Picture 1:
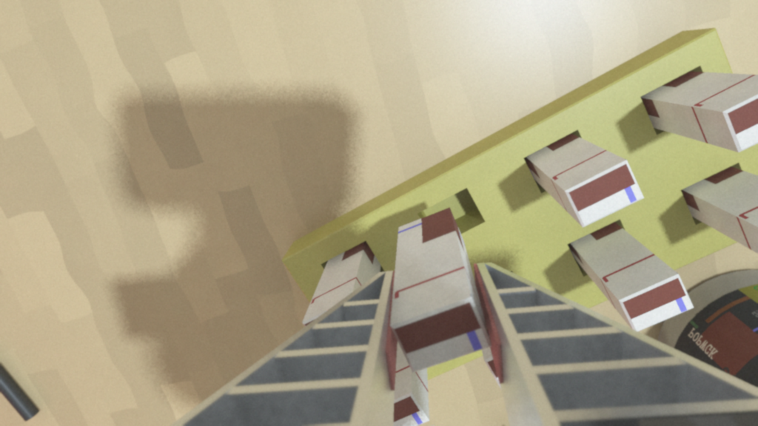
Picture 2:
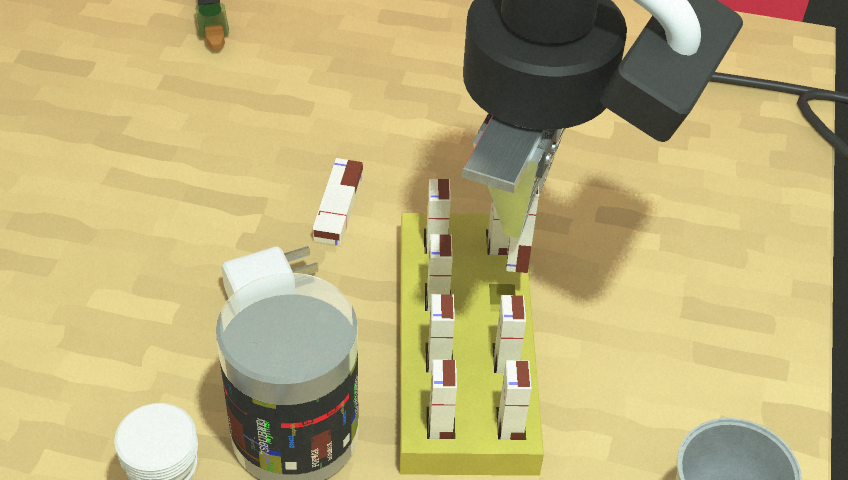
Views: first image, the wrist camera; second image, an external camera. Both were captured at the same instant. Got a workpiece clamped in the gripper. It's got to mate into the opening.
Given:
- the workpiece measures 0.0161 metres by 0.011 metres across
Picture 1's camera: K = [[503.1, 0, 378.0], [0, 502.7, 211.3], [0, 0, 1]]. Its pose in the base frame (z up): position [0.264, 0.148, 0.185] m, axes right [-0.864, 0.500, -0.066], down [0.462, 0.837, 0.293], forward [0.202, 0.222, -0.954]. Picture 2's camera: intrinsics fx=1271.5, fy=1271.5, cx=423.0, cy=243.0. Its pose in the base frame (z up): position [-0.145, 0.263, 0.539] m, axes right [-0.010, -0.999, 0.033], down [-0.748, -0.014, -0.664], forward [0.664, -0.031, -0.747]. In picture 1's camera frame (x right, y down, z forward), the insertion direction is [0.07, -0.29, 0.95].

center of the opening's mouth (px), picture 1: [451, 217]
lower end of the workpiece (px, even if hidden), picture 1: [430, 233]
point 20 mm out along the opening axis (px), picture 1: [456, 237]
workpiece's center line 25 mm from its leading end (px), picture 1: [434, 266]
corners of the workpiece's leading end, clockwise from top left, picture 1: [401, 227], [448, 209], [460, 238], [414, 256]
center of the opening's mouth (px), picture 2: [502, 297]
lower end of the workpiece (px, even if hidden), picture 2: [517, 261]
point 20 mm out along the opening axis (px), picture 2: [505, 273]
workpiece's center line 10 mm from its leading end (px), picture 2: [519, 248]
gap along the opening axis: 2.35 cm
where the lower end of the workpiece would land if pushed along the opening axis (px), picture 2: [513, 289]
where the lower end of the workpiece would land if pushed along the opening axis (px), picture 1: [428, 210]
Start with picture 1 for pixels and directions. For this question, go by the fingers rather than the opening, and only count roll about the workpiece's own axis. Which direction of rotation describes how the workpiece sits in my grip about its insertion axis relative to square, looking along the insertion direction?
Counterclockwise
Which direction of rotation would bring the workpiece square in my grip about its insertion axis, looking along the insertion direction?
Clockwise
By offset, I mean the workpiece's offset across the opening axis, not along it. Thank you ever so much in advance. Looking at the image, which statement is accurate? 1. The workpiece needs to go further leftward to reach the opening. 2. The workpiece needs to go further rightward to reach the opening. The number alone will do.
2
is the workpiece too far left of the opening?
yes
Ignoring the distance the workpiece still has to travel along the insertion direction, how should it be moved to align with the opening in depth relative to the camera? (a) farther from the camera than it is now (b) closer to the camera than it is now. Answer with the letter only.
a
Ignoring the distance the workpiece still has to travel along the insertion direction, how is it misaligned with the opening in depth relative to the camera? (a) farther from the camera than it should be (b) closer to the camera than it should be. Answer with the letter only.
b
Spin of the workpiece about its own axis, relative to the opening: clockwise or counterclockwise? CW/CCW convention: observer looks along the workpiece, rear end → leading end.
clockwise
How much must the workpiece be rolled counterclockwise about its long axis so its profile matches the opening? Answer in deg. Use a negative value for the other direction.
6
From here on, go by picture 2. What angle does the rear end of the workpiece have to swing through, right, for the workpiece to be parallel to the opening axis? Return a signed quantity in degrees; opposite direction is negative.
0
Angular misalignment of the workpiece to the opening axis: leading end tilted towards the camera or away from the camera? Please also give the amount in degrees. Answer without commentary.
0°
